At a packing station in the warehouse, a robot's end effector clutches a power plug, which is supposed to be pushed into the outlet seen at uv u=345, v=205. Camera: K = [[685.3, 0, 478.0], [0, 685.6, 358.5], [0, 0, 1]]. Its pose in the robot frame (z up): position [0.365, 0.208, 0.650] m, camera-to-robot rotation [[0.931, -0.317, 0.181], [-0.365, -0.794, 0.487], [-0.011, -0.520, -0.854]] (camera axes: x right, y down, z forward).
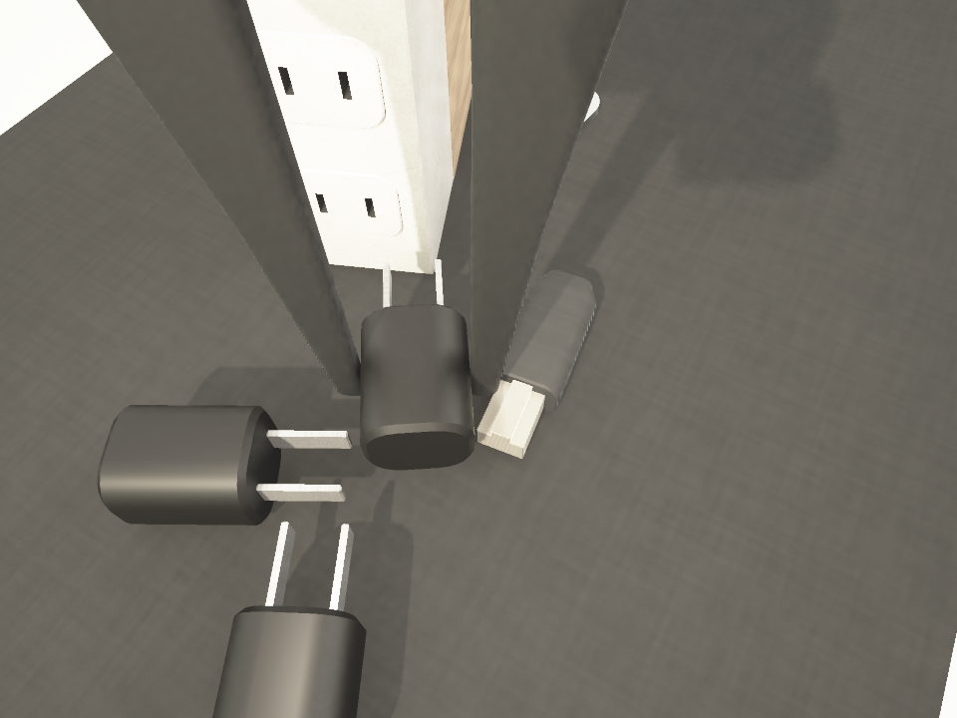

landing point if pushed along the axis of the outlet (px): (422, 226)
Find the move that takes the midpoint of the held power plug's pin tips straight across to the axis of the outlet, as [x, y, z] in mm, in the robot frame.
[-16.9, 9.4, 5.3]
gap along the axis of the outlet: 1.35 cm
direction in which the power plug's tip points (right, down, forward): [-0.07, -0.87, 0.49]
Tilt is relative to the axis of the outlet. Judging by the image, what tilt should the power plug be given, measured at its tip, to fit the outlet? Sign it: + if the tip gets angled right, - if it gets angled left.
12°
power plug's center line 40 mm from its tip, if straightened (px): (380, 408)
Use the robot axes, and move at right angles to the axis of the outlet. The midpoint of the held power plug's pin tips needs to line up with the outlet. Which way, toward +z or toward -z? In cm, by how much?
+z, 0.53 cm
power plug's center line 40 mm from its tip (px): (417, 412)
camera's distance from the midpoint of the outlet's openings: 18.3 cm
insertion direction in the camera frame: [0.13, -0.85, 0.51]
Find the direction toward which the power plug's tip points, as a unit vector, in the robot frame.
[0.30, 0.95, 0.03]
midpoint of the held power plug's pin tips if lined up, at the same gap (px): (333, 245)
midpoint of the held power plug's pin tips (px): (412, 267)
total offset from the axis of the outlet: 2.01 cm
